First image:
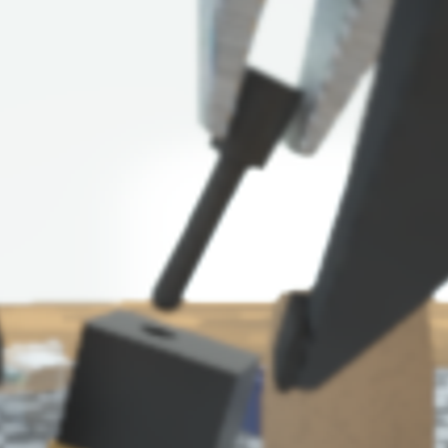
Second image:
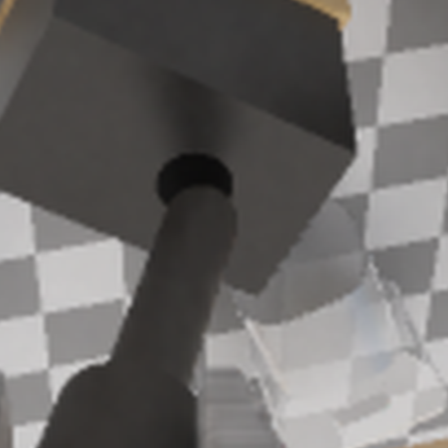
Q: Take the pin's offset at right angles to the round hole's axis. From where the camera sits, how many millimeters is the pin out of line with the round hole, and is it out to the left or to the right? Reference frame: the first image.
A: 1.2 mm, to the left

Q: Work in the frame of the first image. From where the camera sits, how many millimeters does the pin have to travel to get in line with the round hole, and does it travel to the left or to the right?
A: 1.2 mm, to the right

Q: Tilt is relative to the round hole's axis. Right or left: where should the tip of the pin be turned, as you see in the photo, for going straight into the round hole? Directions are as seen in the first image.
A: right

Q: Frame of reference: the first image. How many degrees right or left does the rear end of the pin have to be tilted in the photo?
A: 11.3° left.

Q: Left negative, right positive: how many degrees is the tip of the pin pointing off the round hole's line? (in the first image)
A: -11.3°

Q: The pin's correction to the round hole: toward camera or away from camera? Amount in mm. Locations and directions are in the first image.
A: Away from camera, 1.6 mm.

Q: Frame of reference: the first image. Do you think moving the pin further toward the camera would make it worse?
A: Yes

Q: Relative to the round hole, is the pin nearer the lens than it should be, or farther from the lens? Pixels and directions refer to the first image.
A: Nearer

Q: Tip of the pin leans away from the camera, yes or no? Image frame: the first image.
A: Yes

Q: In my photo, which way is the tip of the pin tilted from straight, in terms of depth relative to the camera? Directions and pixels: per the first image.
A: Away from the camera

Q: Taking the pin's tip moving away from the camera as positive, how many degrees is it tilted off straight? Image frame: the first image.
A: 2.8°
